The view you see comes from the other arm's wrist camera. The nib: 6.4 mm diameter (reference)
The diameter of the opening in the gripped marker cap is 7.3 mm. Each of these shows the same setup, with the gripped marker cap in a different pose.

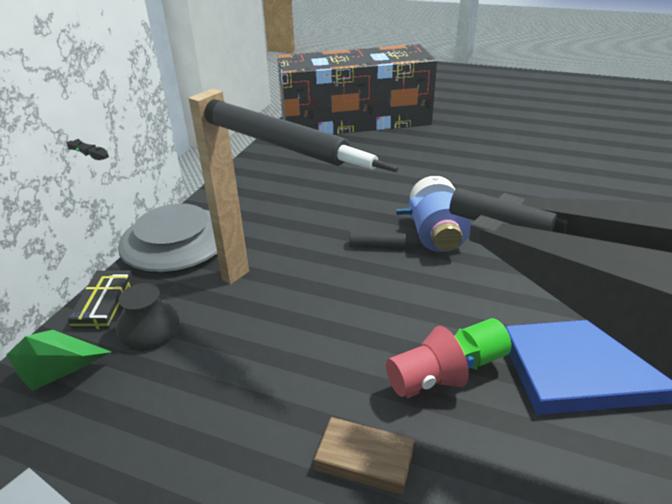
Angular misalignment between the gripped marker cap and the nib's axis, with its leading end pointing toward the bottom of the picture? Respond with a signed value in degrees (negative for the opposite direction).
2.9
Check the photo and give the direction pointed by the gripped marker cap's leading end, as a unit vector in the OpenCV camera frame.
[-0.84, -0.30, 0.45]

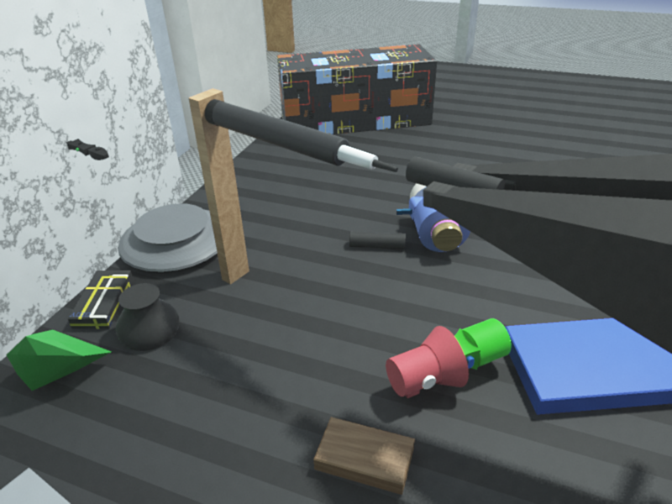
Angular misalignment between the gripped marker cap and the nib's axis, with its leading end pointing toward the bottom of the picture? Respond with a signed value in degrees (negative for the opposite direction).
1.8
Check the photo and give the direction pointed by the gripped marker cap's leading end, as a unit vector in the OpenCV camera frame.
[-0.80, -0.32, 0.51]

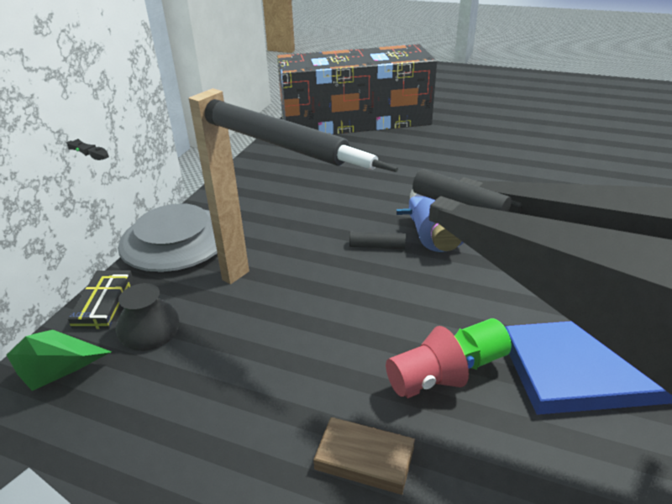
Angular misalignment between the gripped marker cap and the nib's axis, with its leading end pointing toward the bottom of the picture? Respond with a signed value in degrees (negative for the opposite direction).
-0.7
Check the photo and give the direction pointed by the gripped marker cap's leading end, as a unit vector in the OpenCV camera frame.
[-0.78, -0.36, 0.52]

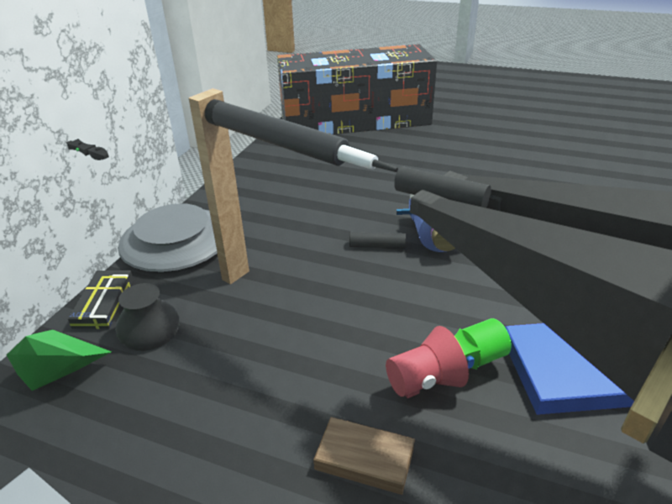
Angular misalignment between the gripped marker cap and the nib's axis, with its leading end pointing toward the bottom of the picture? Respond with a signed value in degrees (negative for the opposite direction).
4.7
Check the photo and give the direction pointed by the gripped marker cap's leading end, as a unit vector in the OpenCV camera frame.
[-0.84, -0.27, 0.47]

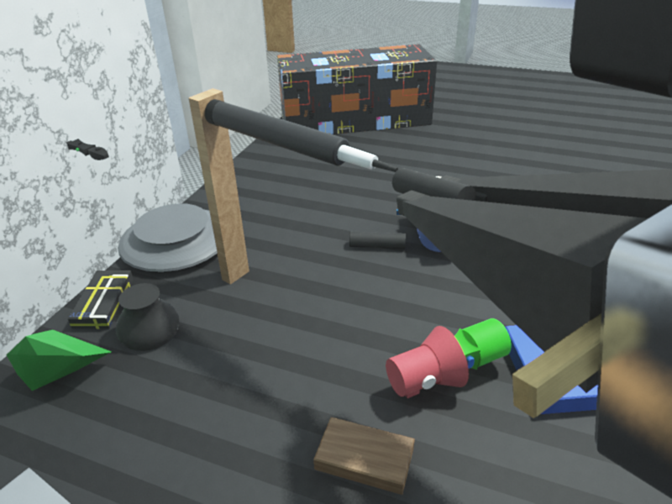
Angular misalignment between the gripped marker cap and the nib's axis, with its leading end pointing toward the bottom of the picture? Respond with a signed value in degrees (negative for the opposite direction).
1.1
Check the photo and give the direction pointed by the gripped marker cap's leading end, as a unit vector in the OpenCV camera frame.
[-0.54, -0.30, 0.79]

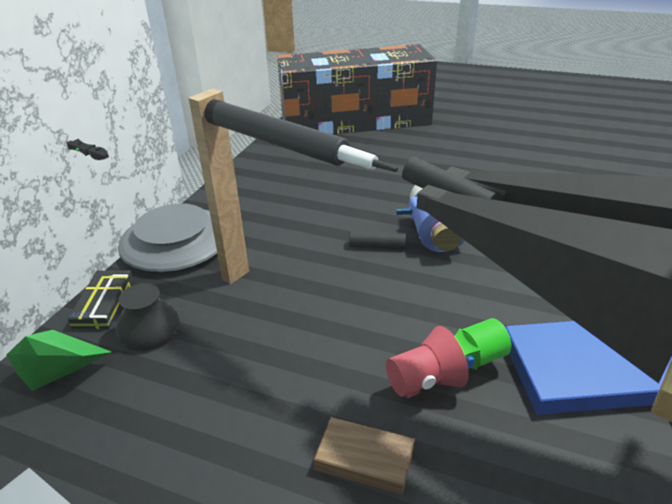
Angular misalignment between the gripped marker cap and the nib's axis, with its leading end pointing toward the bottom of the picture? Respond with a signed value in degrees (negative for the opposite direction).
-6.8
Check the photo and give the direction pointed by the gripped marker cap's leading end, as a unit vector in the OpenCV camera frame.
[-0.80, -0.46, 0.40]

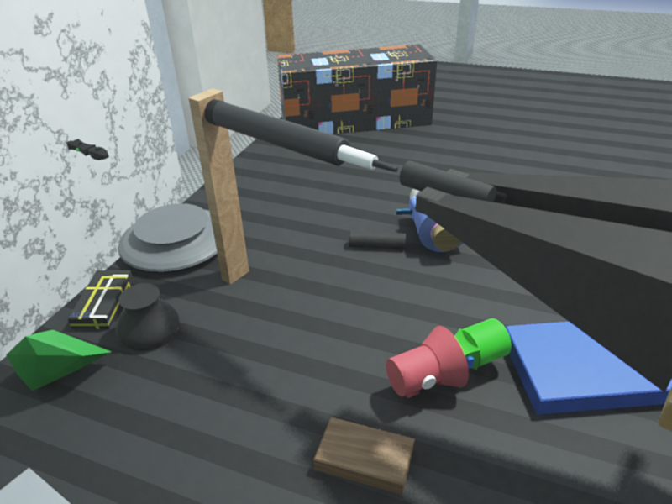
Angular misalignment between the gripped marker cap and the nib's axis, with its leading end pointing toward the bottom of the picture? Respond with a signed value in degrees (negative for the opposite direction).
0.0
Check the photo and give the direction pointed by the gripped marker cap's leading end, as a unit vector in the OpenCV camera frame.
[-0.78, -0.35, 0.52]

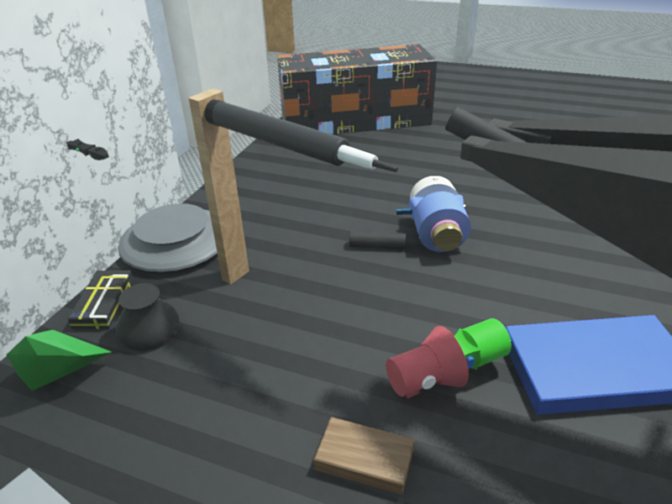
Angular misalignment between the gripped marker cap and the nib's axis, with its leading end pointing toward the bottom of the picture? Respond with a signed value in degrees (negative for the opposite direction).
-12.1
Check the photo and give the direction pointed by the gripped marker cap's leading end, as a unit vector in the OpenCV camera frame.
[-0.84, -0.51, 0.20]
